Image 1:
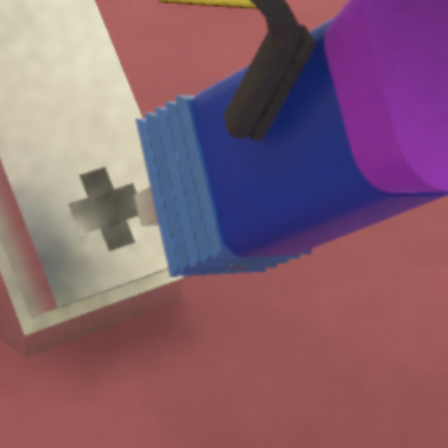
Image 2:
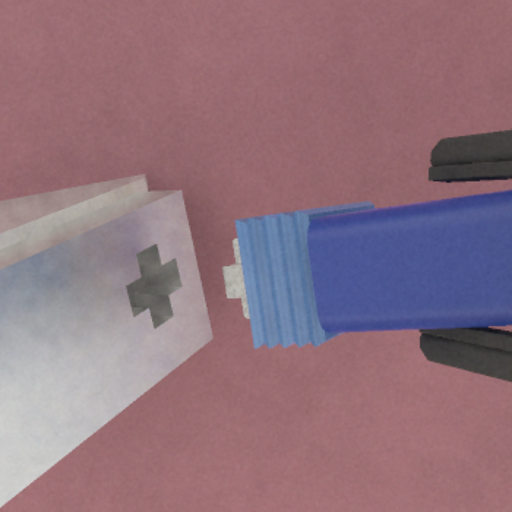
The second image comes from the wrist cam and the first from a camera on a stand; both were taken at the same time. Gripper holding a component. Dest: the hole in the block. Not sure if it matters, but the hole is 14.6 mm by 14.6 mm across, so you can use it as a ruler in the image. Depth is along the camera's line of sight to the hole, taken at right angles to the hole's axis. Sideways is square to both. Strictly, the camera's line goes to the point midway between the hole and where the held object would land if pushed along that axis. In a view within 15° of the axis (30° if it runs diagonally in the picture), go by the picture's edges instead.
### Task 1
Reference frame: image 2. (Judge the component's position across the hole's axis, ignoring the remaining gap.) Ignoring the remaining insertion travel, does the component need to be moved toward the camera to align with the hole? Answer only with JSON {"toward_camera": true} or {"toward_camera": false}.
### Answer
{"toward_camera": true}
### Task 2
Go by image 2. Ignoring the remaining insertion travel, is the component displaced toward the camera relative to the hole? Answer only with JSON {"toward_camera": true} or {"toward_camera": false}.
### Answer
{"toward_camera": false}
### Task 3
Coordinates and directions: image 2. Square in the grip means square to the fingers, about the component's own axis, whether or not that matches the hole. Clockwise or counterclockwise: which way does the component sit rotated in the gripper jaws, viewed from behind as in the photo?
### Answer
Counterclockwise
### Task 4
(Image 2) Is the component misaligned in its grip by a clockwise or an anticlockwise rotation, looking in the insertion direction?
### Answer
Anticlockwise
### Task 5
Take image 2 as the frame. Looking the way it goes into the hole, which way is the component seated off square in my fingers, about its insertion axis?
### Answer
Counterclockwise
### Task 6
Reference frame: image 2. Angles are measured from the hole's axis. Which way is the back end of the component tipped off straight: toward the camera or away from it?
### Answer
The back end is tipped toward the camera.
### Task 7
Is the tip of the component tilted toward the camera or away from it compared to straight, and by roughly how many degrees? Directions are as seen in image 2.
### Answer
Away from the camera, 2°
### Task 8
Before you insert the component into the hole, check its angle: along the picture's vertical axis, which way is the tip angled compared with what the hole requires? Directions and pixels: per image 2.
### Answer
Down
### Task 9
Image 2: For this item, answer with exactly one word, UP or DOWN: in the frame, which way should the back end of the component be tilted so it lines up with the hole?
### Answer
DOWN
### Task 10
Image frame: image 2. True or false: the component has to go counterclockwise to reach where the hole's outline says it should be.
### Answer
True.
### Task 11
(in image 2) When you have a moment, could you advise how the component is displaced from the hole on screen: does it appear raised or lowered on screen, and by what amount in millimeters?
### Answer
Raised, 2.2 mm
